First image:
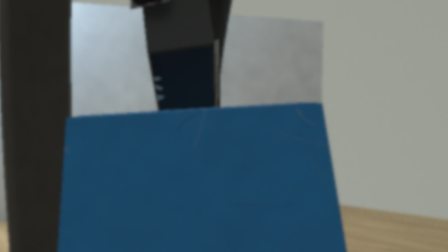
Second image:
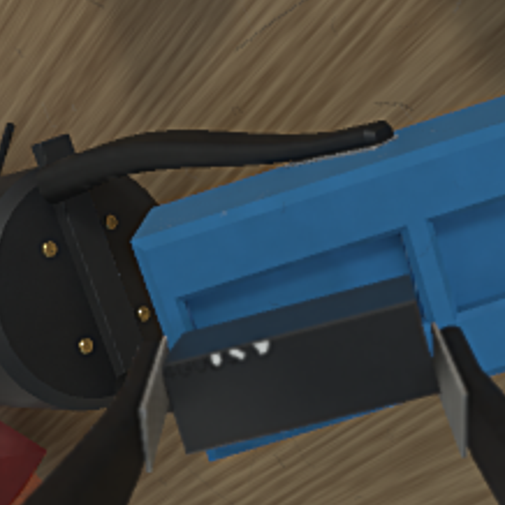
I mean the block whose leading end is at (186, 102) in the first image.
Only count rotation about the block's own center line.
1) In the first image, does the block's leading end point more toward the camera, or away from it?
Toward
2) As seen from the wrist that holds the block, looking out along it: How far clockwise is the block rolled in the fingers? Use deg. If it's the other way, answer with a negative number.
-12.8
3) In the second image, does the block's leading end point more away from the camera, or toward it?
Away
